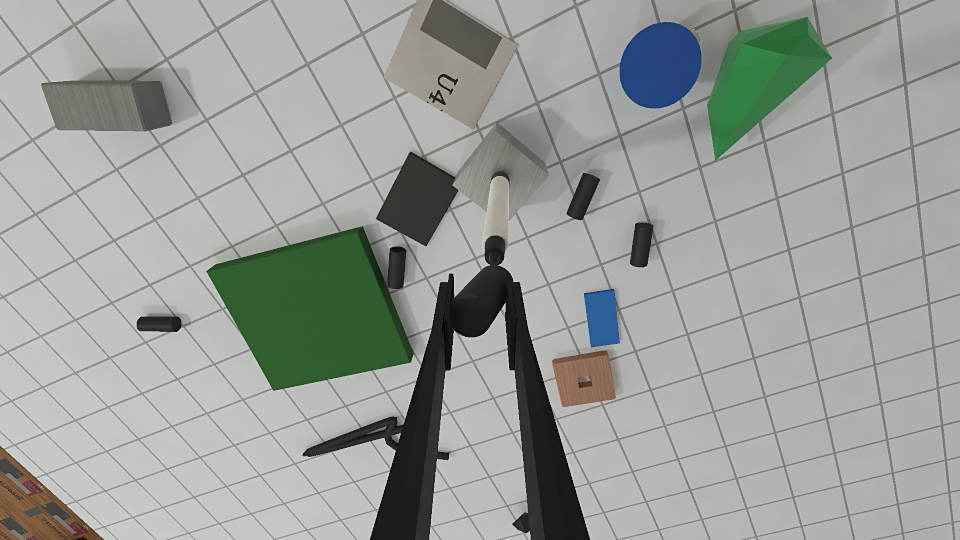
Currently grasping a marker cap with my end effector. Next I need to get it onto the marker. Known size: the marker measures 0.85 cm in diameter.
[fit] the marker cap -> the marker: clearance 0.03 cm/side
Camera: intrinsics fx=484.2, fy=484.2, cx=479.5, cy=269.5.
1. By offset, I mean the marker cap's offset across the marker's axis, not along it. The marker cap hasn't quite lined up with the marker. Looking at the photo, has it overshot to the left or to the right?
It has overshot to the right.

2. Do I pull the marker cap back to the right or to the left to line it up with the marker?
left

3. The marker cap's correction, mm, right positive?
-0.9 mm

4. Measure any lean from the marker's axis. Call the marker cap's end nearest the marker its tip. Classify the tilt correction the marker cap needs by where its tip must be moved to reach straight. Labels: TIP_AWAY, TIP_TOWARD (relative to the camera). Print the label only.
TIP_TOWARD

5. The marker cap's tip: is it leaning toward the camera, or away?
away

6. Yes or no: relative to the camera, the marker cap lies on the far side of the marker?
No

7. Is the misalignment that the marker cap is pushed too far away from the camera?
No

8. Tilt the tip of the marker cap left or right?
Left

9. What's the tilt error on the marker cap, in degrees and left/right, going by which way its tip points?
12° right
